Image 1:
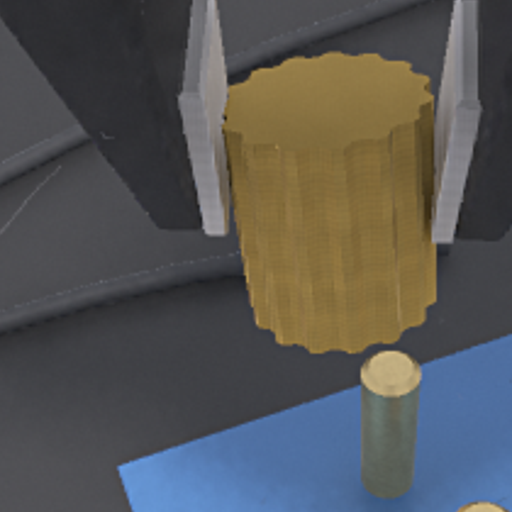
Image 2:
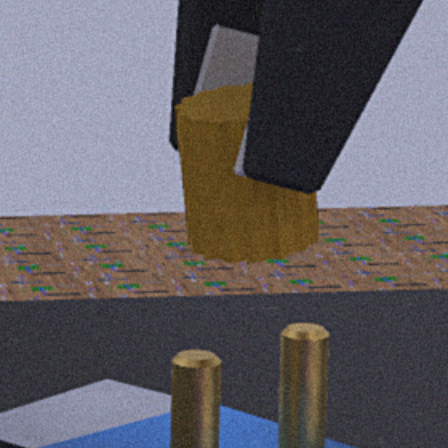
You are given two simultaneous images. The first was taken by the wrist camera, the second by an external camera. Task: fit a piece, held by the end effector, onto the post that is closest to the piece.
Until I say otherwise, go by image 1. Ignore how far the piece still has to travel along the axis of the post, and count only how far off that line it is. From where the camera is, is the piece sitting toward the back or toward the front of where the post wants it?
front
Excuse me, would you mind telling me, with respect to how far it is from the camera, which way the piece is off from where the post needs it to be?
Too near the camera
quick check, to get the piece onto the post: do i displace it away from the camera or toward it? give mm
away from the camera, 6.8 mm
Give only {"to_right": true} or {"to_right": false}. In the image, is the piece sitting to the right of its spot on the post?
{"to_right": false}
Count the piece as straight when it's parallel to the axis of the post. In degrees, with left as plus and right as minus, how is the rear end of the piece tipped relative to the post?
+4°
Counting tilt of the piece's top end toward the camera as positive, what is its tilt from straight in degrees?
-9°
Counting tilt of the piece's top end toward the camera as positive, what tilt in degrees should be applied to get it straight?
9°
